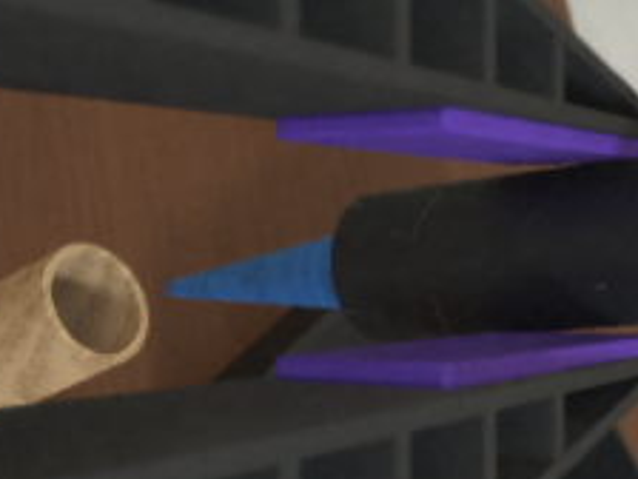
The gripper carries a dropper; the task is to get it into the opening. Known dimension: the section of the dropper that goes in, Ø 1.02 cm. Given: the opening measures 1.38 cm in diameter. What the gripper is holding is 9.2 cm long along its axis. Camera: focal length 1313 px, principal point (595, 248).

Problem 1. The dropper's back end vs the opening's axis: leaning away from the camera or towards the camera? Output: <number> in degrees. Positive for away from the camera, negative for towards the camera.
-8
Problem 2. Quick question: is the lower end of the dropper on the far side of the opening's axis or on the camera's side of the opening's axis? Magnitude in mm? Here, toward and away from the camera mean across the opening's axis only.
Far side, 7.5 mm
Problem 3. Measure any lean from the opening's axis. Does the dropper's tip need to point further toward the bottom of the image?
Yes
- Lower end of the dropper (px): (172, 288)
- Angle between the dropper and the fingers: 87°
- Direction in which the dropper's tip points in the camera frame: [-0.86, 0.09, 0.49]
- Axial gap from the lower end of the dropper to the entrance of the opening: 5.3 mm
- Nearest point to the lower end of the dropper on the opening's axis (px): (125, 289)
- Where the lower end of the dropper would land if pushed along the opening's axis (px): (144, 302)
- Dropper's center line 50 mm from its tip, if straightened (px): (477, 141)
